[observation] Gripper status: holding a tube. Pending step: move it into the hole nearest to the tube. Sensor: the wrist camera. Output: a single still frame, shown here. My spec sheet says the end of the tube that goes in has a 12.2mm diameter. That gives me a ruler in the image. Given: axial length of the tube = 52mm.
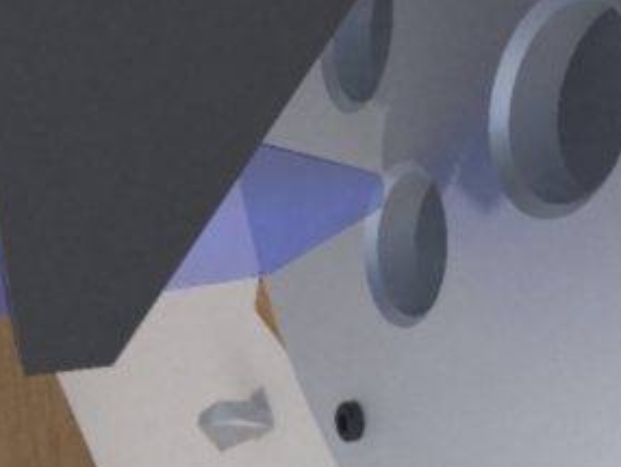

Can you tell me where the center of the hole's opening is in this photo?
[402, 246]
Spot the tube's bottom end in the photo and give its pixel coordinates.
[379, 190]
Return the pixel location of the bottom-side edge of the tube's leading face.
[380, 207]
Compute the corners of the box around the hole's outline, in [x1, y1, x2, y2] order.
[368, 173, 441, 317]
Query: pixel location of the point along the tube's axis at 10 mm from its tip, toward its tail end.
[271, 208]
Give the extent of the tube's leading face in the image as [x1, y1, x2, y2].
[374, 173, 384, 207]
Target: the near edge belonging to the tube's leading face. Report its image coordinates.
[384, 190]
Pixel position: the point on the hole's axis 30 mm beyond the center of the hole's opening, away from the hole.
[93, 282]
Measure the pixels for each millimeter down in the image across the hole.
10.9
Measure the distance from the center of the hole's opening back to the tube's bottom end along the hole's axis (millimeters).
2.0
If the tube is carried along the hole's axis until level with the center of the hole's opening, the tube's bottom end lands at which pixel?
[400, 188]
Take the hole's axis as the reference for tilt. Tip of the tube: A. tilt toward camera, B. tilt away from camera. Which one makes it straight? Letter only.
B
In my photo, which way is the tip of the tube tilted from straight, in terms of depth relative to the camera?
Toward the camera
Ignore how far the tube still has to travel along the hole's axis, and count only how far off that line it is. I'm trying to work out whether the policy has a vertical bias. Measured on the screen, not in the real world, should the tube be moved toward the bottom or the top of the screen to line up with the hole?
Bottom
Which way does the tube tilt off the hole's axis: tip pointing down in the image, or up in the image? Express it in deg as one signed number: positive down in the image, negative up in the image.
-2
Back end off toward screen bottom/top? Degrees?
Toward screen bottom, 2°
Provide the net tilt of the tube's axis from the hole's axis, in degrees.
12
